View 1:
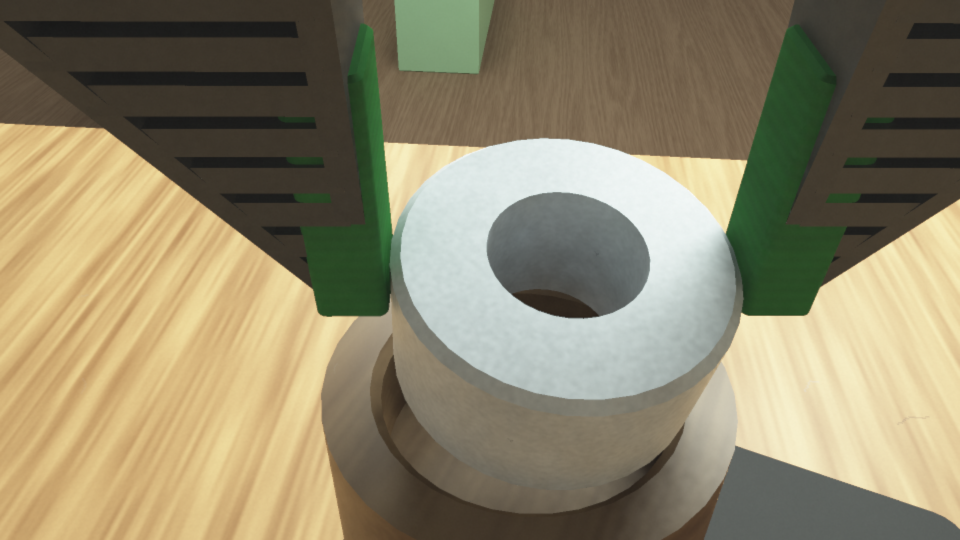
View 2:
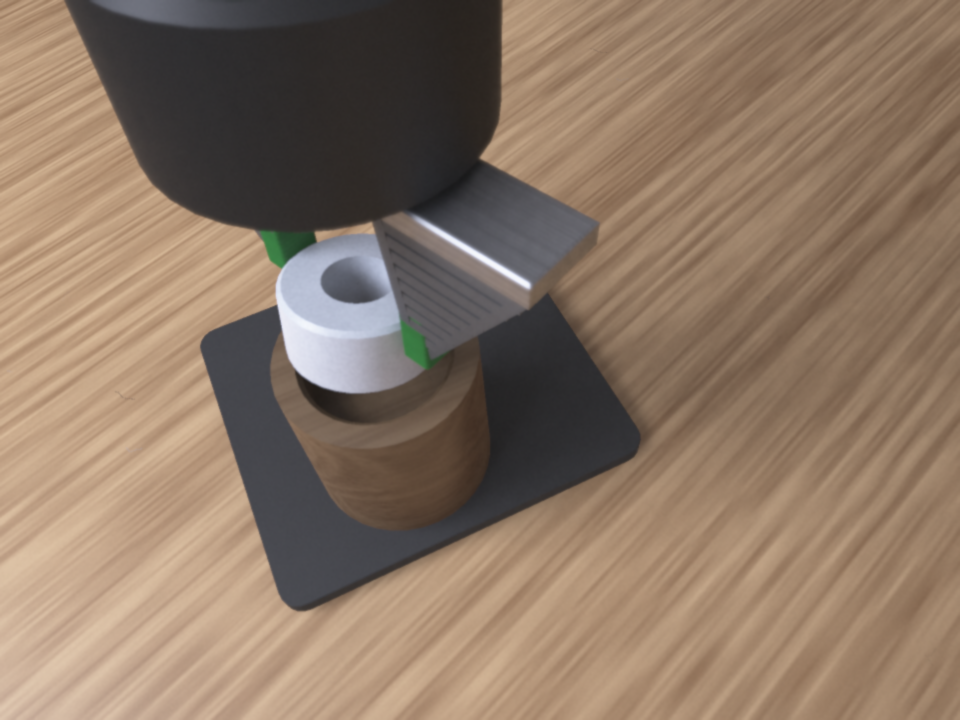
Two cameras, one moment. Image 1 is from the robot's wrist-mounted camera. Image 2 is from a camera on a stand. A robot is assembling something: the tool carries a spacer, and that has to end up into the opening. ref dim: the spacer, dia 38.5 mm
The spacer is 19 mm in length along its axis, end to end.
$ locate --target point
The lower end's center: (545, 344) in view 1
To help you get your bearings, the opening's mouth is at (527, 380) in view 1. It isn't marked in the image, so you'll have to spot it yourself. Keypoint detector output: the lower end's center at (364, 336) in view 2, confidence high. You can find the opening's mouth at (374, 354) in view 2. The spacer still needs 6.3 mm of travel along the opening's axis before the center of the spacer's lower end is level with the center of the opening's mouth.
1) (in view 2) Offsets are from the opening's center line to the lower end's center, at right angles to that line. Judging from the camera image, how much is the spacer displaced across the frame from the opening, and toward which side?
1.2 mm toward the left
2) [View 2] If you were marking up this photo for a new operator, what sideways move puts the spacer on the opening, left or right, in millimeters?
Right, 1.2 mm
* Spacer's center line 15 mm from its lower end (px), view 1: (563, 271)
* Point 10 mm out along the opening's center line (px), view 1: (530, 324)
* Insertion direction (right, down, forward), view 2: [0.06, 0.54, 0.84]
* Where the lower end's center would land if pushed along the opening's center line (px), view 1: (542, 379)
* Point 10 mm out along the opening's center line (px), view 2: (367, 332)
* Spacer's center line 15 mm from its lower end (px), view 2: (359, 290)
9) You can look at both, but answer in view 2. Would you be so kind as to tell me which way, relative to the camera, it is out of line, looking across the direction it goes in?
Away from the camera
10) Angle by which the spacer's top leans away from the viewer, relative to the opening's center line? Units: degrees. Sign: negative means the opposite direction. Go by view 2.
10
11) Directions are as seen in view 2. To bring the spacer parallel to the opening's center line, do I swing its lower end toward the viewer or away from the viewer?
Away
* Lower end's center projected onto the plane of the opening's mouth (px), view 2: (368, 350)
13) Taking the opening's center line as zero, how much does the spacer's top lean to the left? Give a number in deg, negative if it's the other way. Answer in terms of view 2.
-9
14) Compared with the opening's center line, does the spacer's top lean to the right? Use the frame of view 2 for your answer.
Yes
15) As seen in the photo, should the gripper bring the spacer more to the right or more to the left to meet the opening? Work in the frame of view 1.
It should bring it more to the left.
